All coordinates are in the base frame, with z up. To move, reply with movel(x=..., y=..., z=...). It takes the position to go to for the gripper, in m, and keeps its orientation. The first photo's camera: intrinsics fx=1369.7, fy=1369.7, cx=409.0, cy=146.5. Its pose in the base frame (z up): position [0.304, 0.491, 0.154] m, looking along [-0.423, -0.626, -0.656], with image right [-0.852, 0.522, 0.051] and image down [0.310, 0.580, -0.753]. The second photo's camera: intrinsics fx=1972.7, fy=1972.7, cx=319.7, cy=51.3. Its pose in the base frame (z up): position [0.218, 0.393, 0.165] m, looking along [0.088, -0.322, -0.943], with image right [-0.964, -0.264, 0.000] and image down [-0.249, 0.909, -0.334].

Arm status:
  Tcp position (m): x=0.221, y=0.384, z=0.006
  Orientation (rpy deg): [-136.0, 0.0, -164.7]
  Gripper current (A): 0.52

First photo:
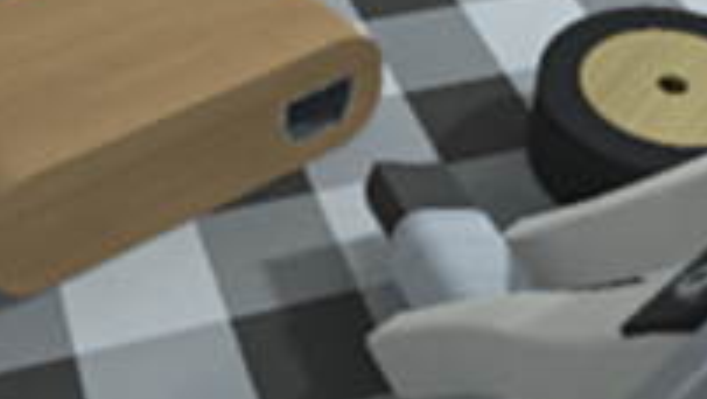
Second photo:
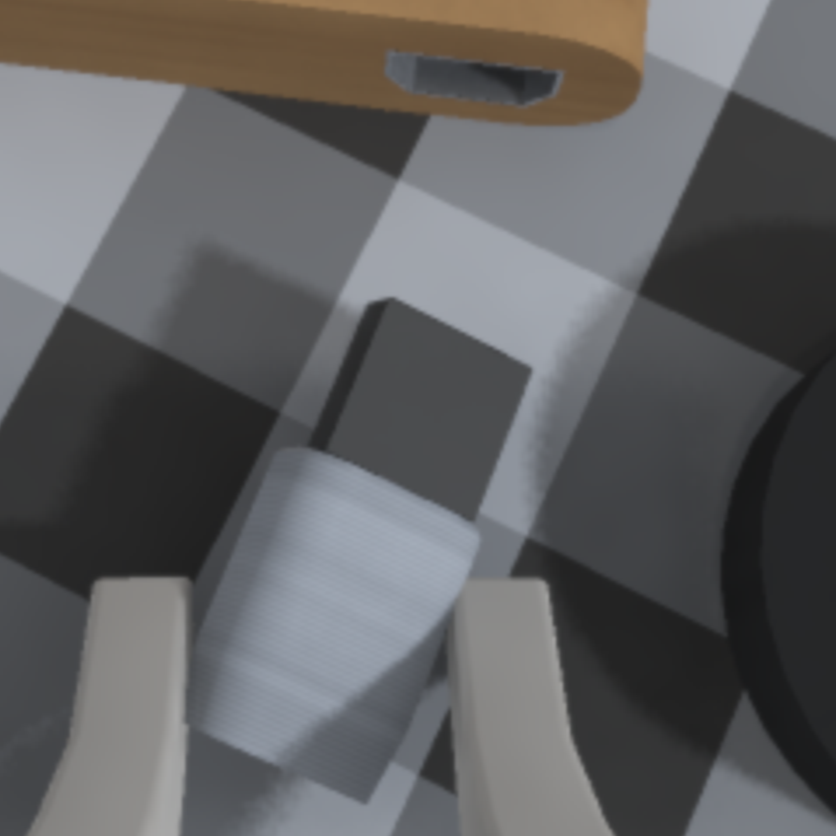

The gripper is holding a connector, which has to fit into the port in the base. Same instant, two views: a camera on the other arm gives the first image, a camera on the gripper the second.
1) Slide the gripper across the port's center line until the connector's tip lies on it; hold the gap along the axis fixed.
movel(x=0.221, y=0.384, z=0.006)
